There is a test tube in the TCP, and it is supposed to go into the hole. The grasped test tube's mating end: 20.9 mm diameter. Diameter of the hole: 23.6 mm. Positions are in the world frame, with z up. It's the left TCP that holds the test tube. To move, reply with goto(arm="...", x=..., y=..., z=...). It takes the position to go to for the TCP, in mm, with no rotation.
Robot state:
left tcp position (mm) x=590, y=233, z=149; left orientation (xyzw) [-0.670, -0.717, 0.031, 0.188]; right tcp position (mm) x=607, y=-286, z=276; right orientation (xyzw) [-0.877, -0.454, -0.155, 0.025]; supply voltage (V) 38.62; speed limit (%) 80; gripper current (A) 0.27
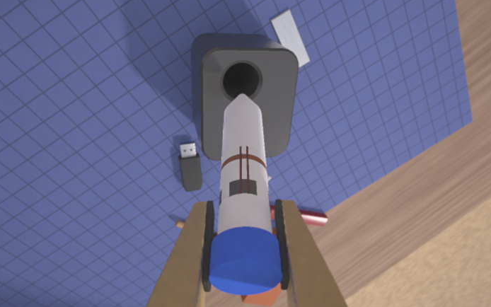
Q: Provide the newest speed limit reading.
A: 80%

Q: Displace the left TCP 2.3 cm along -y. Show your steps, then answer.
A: Now at x=590, y=233, z=149
Move by x=0, y=-23, z=0
x: 590 + 0 = 590
y: 233 - 23 = 210
z: 149 + 0 = 149
Answer: goto(arm="left", x=590, y=210, z=149)
